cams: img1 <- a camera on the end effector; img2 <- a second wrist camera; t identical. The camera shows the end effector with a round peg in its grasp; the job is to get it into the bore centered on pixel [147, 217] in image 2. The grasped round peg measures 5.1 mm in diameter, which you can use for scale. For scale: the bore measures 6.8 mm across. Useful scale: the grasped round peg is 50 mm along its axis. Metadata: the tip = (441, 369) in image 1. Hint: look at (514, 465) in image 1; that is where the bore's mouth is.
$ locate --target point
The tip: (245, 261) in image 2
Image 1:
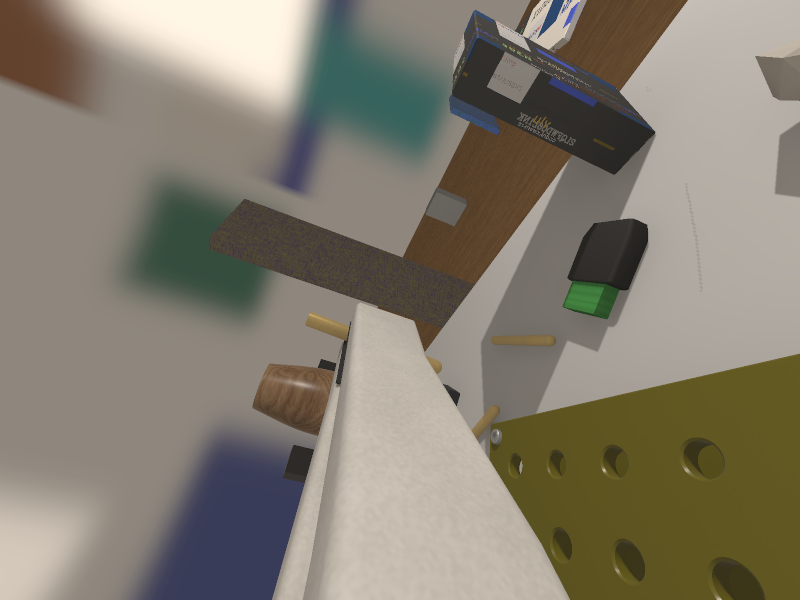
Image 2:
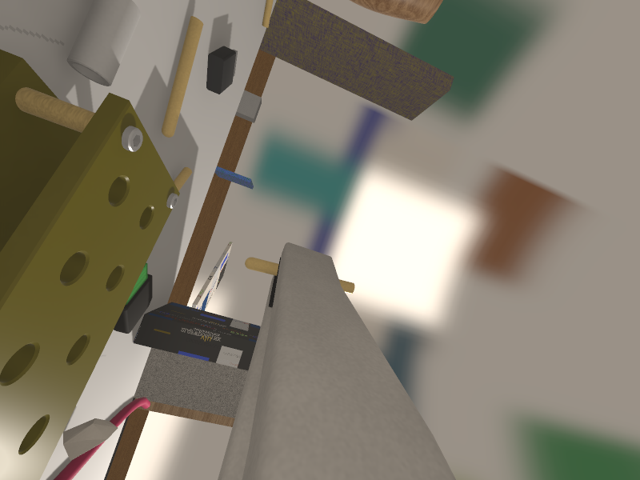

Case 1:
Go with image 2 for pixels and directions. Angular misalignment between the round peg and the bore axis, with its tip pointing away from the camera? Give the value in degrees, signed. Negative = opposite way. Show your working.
Tip at (245, 261)
30 mm back along its center line: (312, 278)
If it were straight, that would be at (313, 283)
The difference has a component of 1.6 px away from the camera
At about 0.48 px/mm, that's 1.6 / 0.48 = 3.3 mm
Its back end leans asin(3.3 / 30) = 6° that way, so its tip points toward the camera
Final answer: -6

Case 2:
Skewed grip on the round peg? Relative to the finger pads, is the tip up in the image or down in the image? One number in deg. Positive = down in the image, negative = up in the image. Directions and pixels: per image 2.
0

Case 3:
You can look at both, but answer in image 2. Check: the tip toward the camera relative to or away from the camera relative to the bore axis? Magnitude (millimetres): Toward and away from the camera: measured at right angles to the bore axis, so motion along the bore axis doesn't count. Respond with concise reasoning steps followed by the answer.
Image 2: tip at (245, 261), bore at (147, 217)
Image 1: tip at (441, 369), bore at (514, 465)
Let g be the gap along the axis, d the offset away from image 2's camera, and s the offset downward in image 2
s ≈ 4.3 mm
In image 2 it looks 37.2 mm out along the axis: 0.93 g + 0.37 d - 0.01 s = 37.2
In image 1 it looks -24.6 mm across the axis (down is positive): -0.94 d - 0.34 s = -24.6
Solving: g = 30.3 mm, d = 24.6 mm
Final answer: Away, 24.6 mm

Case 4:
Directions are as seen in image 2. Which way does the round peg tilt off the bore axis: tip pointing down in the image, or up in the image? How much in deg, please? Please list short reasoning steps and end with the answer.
Tip at (245, 261)
30 mm back along its center line: (312, 278)
If it were straight, that would be at (313, 283)
The difference has a component of 4.2 px up in the image
At about 2.32 px/mm, that's 4.2 / 2.32 = 1.8 mm
Its back end leans asin(1.8 / 30) = 3° that way, so its tip points down in the image
Final answer: Down, 3°

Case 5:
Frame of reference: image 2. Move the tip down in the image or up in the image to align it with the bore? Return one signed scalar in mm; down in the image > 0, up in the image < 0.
-4.3
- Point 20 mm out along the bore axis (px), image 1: (461, 451)
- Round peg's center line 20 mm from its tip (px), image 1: (389, 349)
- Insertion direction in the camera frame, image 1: [0.93, 0.32, 0.19]
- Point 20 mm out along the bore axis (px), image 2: (213, 238)
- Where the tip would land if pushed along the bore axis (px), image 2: (169, 237)
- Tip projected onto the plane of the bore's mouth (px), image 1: (514, 392)
